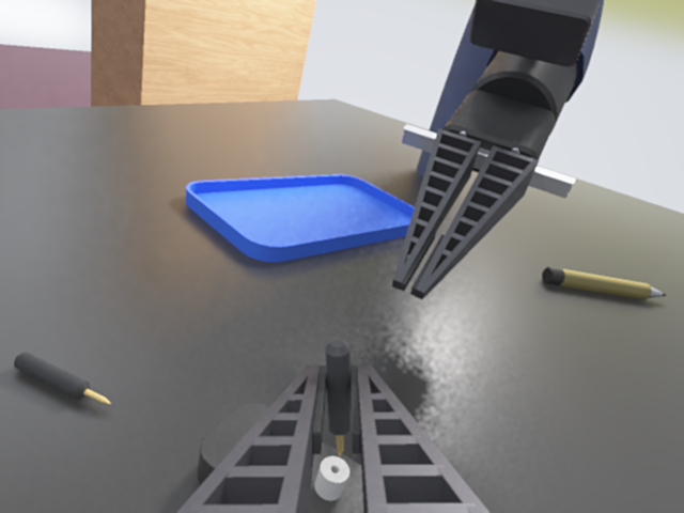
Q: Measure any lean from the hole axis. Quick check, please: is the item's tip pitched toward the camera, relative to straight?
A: No
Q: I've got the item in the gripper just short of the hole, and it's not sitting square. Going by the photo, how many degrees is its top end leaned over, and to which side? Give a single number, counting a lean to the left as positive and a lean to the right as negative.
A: 14°
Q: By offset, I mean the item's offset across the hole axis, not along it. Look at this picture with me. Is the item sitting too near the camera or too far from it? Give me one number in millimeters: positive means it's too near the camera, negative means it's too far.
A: +1 mm
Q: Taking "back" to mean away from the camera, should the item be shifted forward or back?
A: back
